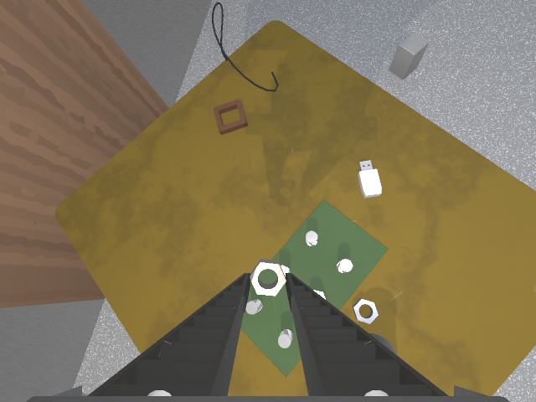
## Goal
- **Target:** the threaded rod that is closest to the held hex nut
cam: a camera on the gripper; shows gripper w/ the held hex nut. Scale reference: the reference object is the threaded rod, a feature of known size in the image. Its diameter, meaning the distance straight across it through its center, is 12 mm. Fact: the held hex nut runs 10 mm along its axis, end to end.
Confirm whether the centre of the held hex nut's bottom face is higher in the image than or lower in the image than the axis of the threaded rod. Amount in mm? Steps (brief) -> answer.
Leading end at x=267, y=274, threaded rod at x=282, y=271
Gap along the axis ≈ 82.6 mm
Pushed straight on, it lands at x=281, y=276
Its miss has a component of 4.8 px down in the image
Scale that way ≈ 1.11 px/mm
Offset = 4.8 / 1.11 = 4.3 mm
Answer: lower, 4.3 mm

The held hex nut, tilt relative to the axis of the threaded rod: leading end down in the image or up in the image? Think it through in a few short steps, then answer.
Leading end at x=267, y=274
10 mm back along its center line: x=267, y=279
If it were straight, that would be at x=265, y=274
The difference has a component of 4.9 px down in the image
At about 1.73 px/mm, that's 4.9 / 1.73 = 2.8 mm
Its rear end leans asin(2.8 / 10) = 16° that way, so its leading end points up in the image
Answer: up

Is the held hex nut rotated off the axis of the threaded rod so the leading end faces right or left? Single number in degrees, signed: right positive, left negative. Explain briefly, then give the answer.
Leading end at x=267, y=274
10 mm back along its center line: x=267, y=279
If it were straight, that would be at x=265, y=274
The difference has a component of 2.4 px right
At about 1.64 px/mm, that's 2.4 / 1.64 = 1.5 mm
Its rear end leans asin(1.5 / 10) = 9° that way, so its leading end points left
Answer: -9

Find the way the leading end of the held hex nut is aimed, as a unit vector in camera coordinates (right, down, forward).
[0.00, 0.00, 1.00]

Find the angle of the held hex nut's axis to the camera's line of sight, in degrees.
15 degrees

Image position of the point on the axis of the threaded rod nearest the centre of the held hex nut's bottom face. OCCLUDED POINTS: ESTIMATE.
x=269, y=267
